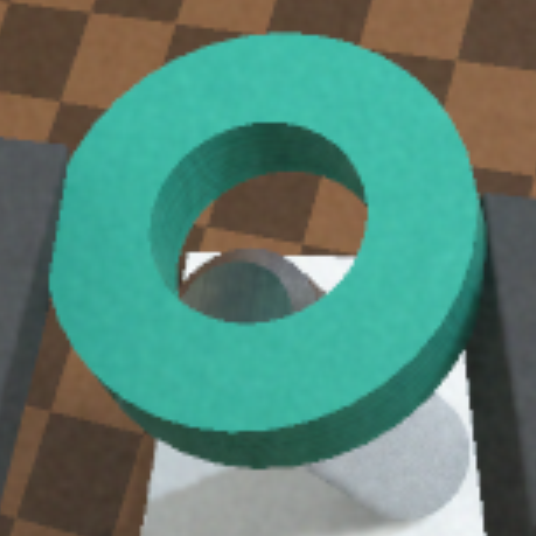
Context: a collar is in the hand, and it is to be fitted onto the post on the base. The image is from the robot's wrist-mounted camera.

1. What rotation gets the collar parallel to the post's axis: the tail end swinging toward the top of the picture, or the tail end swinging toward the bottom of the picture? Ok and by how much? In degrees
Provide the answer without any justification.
Down, 7°

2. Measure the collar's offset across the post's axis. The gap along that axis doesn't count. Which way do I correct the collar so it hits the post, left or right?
left

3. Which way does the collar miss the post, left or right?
right

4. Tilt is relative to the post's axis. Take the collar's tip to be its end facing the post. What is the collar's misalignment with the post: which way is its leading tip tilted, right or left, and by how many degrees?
Left, 8 degrees

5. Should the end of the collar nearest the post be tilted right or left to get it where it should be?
right

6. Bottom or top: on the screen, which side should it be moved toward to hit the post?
bottom

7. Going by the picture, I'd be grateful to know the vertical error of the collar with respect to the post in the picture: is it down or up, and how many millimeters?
Up, 1.6 mm
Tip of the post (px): (232, 322)
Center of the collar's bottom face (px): (279, 265)
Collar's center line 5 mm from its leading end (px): (267, 241)
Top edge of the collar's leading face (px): (284, 86)
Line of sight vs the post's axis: 27°
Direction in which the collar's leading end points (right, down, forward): [0.20, 0.53, 0.82]
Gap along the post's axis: 10.0 mm
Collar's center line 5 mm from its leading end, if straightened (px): (260, 248)
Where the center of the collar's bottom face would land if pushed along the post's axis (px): (315, 297)
